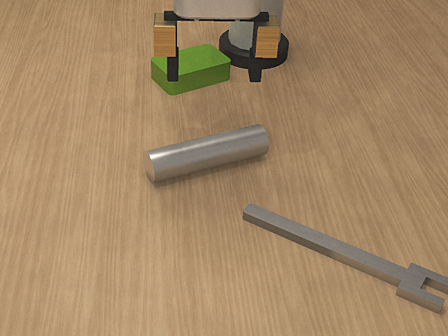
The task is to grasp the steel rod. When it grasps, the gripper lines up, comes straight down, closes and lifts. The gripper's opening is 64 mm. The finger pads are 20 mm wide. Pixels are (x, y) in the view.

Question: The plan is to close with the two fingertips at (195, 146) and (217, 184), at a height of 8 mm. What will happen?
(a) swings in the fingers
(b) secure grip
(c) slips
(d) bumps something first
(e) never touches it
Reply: b
